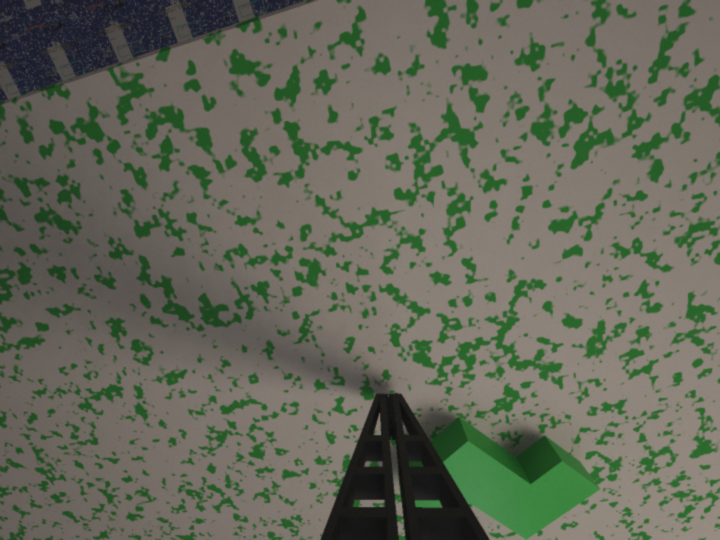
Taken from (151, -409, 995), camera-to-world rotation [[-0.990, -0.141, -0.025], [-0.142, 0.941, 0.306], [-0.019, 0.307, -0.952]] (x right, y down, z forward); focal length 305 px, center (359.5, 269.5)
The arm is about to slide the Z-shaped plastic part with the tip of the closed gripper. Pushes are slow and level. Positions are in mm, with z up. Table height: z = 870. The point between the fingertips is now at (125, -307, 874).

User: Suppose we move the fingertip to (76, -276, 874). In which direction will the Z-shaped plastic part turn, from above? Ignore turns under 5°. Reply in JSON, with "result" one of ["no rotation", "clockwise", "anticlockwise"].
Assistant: {"result": "no rotation"}

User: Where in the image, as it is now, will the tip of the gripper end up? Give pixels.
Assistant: (471, 461)

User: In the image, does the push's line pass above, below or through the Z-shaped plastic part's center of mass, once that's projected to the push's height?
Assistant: Through it
